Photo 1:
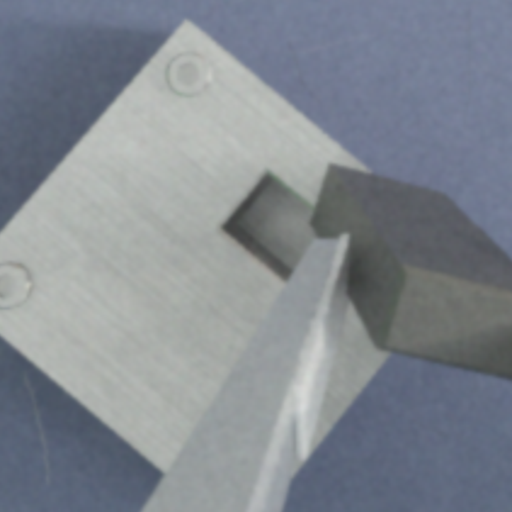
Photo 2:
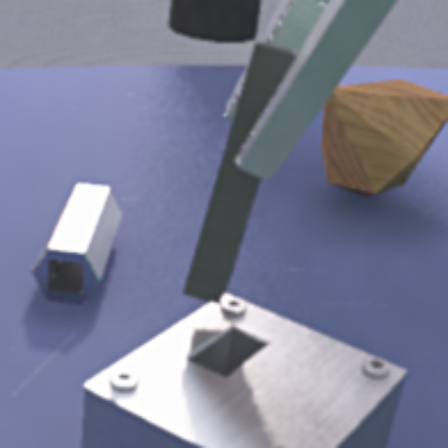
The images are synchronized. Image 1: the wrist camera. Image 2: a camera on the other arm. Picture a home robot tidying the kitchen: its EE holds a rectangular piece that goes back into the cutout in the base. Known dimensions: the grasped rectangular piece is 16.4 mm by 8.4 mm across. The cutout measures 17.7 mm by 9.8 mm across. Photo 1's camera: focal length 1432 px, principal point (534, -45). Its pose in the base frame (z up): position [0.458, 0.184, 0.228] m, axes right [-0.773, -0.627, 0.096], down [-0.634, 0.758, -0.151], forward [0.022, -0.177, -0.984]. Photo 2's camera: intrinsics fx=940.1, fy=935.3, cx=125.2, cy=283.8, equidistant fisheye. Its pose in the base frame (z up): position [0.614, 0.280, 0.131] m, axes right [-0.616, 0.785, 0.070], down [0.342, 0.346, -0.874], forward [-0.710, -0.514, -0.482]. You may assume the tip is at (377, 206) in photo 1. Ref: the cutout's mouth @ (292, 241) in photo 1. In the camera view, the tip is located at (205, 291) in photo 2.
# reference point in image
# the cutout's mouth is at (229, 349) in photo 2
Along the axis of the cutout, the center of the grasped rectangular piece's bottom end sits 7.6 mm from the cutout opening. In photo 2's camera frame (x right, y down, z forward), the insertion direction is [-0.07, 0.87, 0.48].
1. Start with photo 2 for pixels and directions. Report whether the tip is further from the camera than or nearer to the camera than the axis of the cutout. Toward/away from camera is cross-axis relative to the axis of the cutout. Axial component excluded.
Further

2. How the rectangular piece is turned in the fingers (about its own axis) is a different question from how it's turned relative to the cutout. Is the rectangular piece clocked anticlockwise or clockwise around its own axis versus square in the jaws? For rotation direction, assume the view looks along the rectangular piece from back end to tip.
Clockwise

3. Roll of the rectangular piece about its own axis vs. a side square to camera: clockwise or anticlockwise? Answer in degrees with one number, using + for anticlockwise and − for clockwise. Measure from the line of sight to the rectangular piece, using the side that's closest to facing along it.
-3

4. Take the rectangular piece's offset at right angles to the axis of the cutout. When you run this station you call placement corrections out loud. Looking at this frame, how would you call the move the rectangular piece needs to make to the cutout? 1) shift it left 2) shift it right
2

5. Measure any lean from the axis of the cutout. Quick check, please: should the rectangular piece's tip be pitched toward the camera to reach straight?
No

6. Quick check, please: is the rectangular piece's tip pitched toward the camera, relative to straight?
Yes

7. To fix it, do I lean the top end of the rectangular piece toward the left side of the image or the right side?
Left side

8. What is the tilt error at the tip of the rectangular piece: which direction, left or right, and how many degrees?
Left, 9°

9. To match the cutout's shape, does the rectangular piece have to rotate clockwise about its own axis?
Yes

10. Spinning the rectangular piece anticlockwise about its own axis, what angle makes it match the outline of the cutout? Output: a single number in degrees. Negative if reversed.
-23

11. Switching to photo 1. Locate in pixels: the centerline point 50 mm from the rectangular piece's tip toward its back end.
(457, 311)

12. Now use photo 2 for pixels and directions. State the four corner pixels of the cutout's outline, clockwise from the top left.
(186, 357), (232, 326), (269, 342), (225, 375)

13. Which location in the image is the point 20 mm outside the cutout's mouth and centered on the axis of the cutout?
(241, 267)

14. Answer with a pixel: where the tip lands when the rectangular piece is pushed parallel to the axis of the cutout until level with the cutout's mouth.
(202, 320)

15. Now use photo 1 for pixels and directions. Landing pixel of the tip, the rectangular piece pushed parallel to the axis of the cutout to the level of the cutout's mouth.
(377, 205)

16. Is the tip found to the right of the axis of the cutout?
Yes

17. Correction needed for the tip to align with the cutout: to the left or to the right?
Left

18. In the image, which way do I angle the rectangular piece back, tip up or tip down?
Tip down

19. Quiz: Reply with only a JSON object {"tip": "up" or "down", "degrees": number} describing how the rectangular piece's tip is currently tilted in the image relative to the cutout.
{"tip": "up", "degrees": 11}
